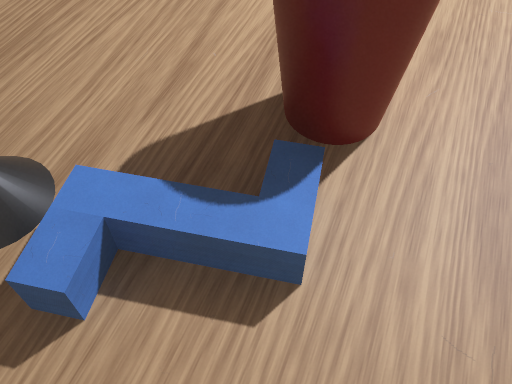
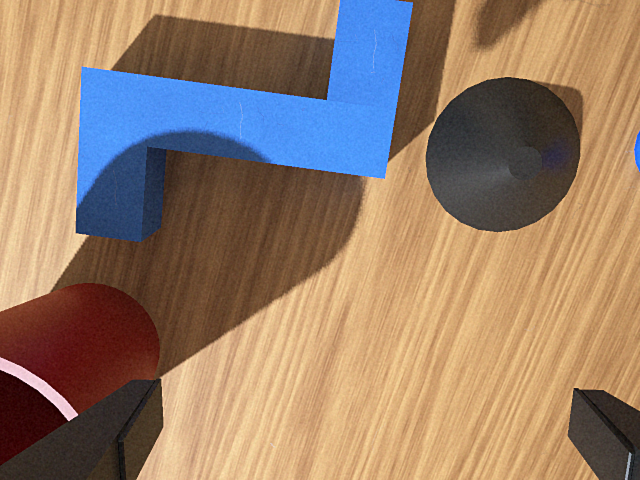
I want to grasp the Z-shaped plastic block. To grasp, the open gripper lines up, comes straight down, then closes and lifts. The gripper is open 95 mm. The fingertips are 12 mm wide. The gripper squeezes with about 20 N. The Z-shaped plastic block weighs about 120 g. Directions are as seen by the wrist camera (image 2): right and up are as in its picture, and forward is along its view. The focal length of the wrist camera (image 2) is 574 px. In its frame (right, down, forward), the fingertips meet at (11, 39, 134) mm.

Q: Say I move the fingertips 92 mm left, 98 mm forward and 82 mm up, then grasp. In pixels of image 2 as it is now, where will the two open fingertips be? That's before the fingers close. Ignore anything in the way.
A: (2, 132) and (236, 136)

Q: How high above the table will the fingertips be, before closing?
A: 7 mm

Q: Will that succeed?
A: No
